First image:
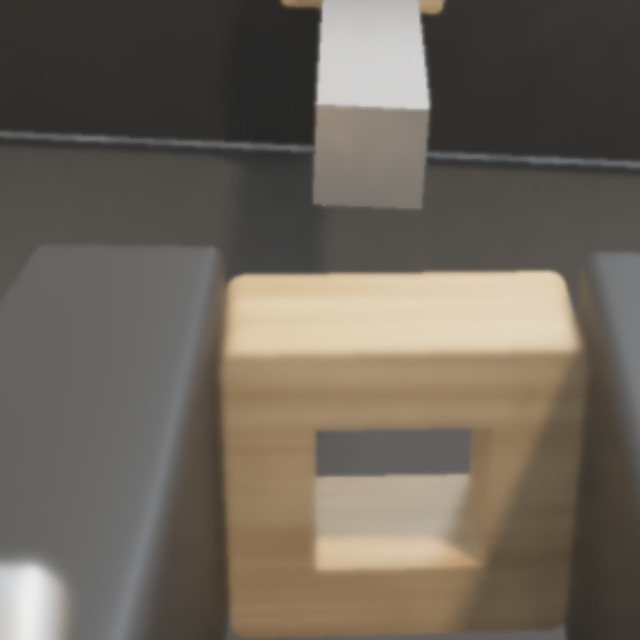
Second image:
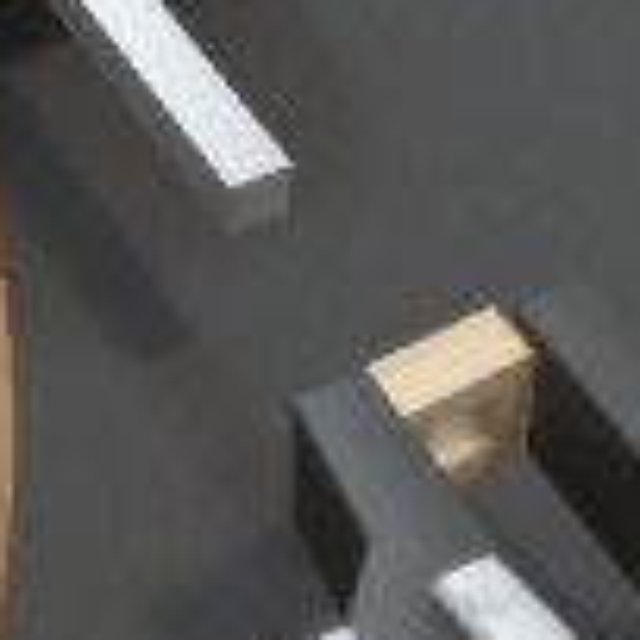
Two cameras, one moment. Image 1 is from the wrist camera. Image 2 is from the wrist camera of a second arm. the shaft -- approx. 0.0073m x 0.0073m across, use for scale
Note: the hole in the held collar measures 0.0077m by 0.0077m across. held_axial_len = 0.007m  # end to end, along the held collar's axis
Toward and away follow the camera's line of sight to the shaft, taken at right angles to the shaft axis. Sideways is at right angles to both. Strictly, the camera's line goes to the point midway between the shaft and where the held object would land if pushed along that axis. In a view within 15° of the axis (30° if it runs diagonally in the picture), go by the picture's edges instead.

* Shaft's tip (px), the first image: (370, 157)
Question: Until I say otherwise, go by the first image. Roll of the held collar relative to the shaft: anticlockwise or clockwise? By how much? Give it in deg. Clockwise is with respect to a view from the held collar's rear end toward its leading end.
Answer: 3° anticlockwise
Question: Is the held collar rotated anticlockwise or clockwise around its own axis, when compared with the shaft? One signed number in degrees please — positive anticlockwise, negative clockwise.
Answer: +3
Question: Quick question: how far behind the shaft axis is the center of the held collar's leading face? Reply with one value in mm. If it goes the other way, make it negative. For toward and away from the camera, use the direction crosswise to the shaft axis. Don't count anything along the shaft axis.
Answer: 0
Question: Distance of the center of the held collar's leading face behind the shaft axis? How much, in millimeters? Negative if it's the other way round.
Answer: 0
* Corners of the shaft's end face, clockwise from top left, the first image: (317, 104), (429, 109), (421, 209), (312, 204)
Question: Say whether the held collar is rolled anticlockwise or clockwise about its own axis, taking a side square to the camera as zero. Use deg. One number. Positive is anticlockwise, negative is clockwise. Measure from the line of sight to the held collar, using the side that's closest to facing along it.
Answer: -6
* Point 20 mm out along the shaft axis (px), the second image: (360, 326)
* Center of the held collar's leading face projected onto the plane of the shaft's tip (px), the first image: (384, 150)
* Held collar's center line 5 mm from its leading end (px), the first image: (399, 473)
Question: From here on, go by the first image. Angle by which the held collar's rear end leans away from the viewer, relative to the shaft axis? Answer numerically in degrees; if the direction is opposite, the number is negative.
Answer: 0
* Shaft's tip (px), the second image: (259, 199)
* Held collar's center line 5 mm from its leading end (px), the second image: (452, 422)
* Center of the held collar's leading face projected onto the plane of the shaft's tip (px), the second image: (266, 193)
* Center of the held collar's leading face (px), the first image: (393, 411)
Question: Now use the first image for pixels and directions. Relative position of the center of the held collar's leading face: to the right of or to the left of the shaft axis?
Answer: Right
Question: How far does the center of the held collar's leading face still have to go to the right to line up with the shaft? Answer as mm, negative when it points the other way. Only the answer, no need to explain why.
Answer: -1
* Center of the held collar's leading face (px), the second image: (422, 388)
